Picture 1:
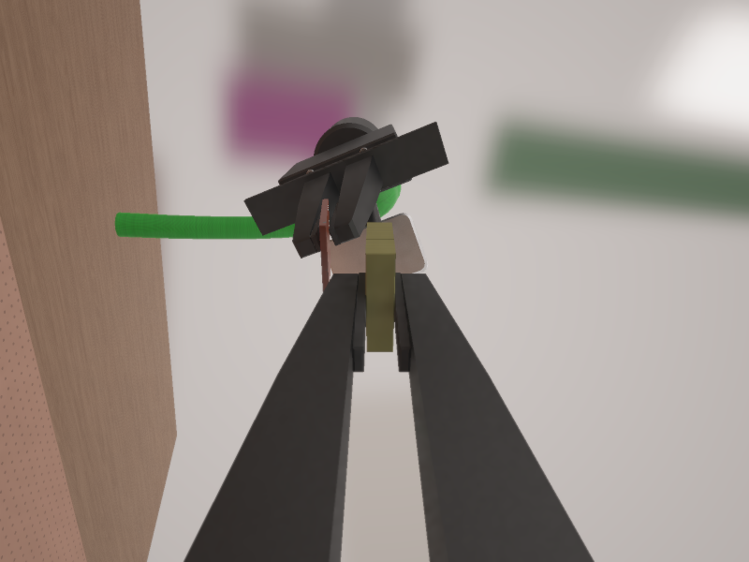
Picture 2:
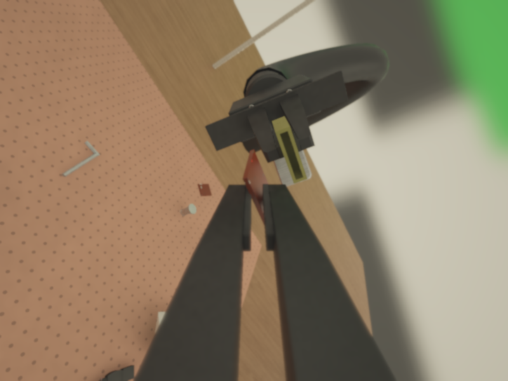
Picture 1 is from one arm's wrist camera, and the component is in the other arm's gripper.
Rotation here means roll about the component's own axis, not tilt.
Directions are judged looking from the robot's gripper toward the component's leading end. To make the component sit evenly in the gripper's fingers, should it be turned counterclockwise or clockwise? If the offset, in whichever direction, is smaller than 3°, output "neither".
Clockwise
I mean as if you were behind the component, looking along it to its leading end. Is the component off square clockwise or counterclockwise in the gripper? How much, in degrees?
Counterclockwise, 22°
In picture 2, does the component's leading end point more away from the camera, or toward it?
Away
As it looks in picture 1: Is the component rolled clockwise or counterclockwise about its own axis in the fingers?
Clockwise
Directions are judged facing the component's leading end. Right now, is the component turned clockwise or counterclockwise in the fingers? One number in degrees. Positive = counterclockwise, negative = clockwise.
-22
